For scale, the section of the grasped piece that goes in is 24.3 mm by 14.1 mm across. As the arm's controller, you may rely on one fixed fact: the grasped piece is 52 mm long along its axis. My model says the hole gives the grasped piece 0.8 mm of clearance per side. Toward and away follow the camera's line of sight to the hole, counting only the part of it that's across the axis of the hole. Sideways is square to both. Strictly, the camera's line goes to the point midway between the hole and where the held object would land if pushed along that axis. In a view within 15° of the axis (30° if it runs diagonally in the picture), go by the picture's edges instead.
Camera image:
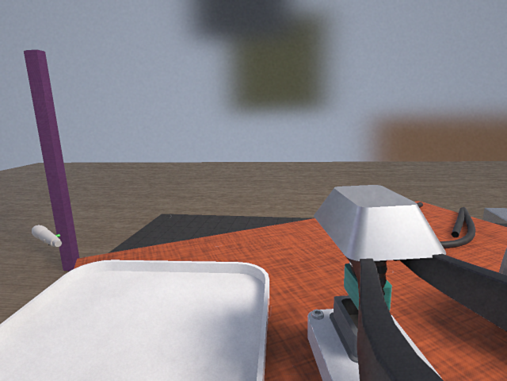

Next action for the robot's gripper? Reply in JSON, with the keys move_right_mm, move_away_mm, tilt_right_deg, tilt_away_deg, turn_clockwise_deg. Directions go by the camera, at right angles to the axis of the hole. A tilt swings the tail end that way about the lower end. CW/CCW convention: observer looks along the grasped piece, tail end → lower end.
{"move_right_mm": 0.0, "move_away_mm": 0.0, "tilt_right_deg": 0, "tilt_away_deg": 0, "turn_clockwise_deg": 0}
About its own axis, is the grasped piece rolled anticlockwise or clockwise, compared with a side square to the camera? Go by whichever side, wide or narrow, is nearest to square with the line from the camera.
Anticlockwise
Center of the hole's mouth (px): (364, 313)
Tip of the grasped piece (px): (365, 299)
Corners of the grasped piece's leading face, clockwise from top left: (343, 287), (368, 285), (390, 312), (361, 314)
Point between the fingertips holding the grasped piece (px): (364, 236)
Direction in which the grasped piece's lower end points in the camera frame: [0.03, 0.97, 0.23]
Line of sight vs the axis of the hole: 56°
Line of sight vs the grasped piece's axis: 58°
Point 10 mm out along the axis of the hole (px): (365, 294)
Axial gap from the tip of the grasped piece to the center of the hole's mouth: 7.7 mm
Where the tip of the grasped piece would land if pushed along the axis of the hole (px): (364, 313)
